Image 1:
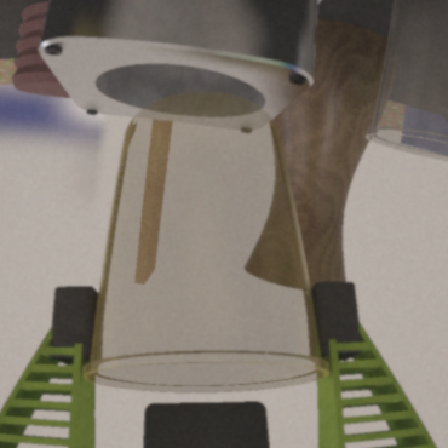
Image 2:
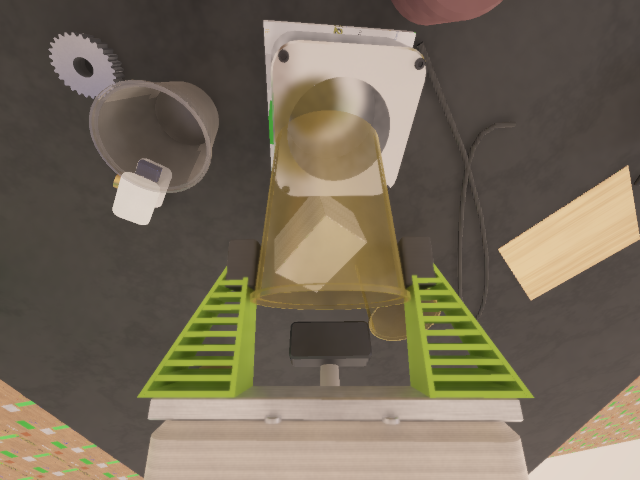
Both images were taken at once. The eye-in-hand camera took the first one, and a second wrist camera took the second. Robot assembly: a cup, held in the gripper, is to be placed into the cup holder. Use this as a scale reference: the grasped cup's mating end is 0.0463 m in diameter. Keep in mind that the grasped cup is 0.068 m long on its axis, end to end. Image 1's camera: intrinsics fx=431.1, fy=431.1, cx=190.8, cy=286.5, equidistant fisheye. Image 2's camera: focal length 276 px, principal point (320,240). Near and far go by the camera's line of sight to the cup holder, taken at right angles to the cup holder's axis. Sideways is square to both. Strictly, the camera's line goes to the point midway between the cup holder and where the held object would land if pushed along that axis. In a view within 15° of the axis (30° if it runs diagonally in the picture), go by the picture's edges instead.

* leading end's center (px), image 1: (202,145)
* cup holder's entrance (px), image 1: (180,94)
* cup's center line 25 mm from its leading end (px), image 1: (203,219)
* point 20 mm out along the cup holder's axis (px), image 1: (172,158)
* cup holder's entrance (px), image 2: (339,135)
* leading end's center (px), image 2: (327,149)
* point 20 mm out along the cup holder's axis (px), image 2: (347,153)
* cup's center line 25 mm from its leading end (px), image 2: (327,198)
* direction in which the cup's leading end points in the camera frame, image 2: [-0.01, -0.94, 0.33]
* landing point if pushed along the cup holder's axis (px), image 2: (322,136)
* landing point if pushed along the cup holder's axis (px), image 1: (207,97)

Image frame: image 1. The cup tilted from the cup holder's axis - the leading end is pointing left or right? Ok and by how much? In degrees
5.5 degrees left

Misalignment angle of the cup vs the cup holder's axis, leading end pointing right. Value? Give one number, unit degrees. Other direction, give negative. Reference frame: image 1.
-5.5

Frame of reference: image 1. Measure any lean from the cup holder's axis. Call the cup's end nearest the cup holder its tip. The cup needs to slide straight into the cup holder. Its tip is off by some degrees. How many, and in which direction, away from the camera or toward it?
28.0 degrees, away from the camera.

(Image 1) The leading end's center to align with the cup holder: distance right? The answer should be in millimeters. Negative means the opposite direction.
-8.4

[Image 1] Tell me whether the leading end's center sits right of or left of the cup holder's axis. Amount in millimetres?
8.4 mm right
